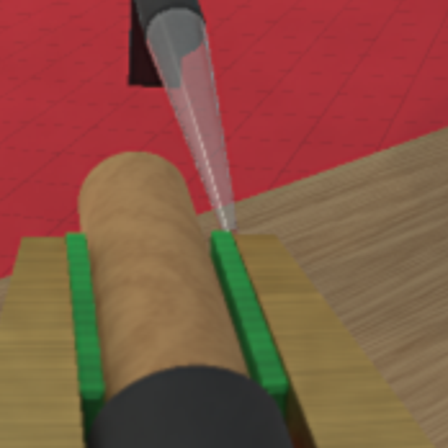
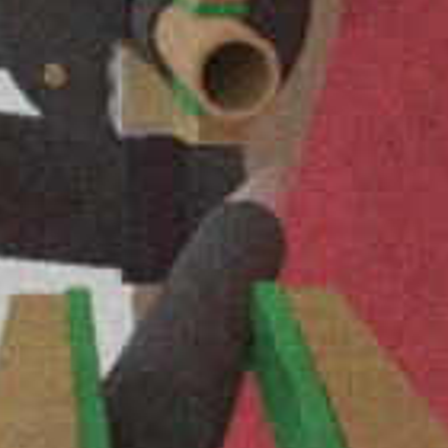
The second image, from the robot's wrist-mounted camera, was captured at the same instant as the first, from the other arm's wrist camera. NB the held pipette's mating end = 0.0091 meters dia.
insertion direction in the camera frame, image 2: [-0.02, -0.14, 0.99]

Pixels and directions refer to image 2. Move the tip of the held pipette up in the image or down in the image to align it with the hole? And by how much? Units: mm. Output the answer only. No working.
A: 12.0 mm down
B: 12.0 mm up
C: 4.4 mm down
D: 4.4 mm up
B
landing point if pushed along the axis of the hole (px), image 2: (274, 162)
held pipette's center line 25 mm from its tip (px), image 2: (260, 203)
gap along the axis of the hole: 2.3 mm
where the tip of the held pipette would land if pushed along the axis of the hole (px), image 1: (234, 243)

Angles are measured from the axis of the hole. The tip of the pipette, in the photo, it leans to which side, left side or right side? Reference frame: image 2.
right

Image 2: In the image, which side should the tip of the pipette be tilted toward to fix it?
Left
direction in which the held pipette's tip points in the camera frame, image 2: [0.24, -0.11, 0.97]
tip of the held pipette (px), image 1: (231, 234)
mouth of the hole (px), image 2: (236, 76)
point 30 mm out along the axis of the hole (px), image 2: (276, 115)
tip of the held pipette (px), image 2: (277, 166)
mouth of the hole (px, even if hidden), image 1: (133, 201)

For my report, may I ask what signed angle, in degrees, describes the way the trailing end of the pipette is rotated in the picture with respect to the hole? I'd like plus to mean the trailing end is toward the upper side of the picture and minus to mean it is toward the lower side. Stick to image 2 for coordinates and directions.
+2°
